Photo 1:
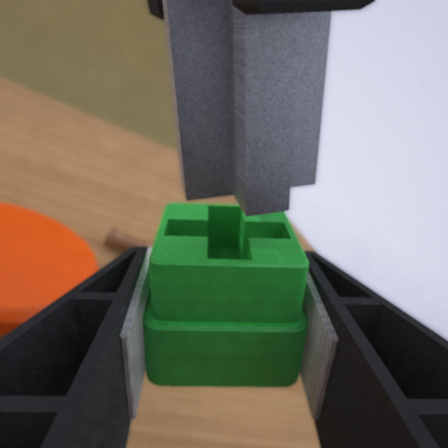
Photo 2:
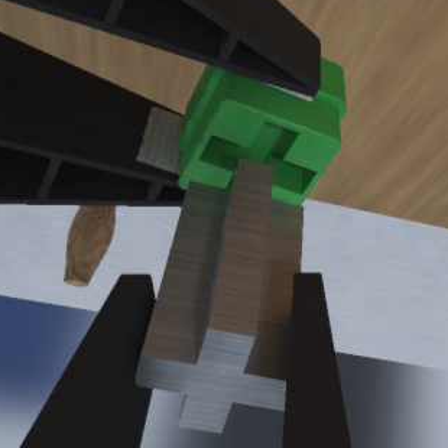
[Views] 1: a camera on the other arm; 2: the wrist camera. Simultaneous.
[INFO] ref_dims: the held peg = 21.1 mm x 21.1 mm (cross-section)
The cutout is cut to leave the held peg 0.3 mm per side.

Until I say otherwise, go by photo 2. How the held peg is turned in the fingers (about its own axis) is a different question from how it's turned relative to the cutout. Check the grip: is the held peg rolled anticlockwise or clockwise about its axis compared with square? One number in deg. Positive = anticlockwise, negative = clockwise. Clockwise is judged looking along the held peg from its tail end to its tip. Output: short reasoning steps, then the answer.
Across its tip, its midline runs from (186, 193) to (299, 219)
Square in the fingers, that would run from (185, 206) to (301, 206)
So it's rolled about 17° clockwise
=> -17

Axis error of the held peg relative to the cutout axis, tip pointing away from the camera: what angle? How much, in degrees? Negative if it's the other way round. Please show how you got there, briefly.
Tip at (243, 206)
30 mm back along its center line: (222, 339)
If it were straight, that would be at (229, 353)
The difference has a component of 12.8 px nearer to the camera
At about 3.96 px/mm, that's 12.8 / 3.96 = 3.2 mm
Its tail end leans asin(3.2 / 30) = 6° that way, so its tip points further from the camera
=> 6

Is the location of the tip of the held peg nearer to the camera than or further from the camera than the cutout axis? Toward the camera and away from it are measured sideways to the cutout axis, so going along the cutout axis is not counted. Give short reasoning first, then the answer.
Photo 2: tip at (243, 206), cutout at (258, 166)
Photo 1: tip at (247, 185), cutout at (227, 228)
Let g be the gap along the axis, d the offset away from photo 2's camera, and s the offset to the right in photo 2
s ≈ -2.2 mm
In photo 2 it looks 7.5 mm out along the axis: 0.68 g + 0.73 d + 0.01 s = 7.5
In photo 1 it looks 3.0 mm across the axis (right is positive): 0.92 d - 0.4 s = 3.0
Solving: g = 8.6 mm, d = 2.3 mm
=> Further

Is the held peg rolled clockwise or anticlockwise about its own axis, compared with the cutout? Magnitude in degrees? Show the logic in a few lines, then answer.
Across its tip, its midline runs from (186, 193) to (299, 219)
Matched to the cutout, that would run from (189, 185) to (295, 226)
So it's rolled about 11° anticlockwise
=> 11 degrees anticlockwise

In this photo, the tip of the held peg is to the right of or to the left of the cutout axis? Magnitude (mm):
2.2 mm left

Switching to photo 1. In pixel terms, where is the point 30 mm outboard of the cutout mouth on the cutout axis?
(237, 38)

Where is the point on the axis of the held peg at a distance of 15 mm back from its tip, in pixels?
(246, 88)

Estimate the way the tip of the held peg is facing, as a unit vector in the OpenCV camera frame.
[0.04, 0.87, 0.50]

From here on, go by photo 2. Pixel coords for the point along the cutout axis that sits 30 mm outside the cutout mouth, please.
(249, 296)

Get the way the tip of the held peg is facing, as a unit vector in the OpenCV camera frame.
[-0.03, -0.52, 0.86]

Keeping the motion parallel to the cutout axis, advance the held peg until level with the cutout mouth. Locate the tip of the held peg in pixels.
(246, 174)

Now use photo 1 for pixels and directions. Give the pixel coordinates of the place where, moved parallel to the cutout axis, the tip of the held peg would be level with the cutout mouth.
(243, 232)

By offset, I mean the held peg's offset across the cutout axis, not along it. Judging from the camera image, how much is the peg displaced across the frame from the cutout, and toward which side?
3.0 mm toward the right
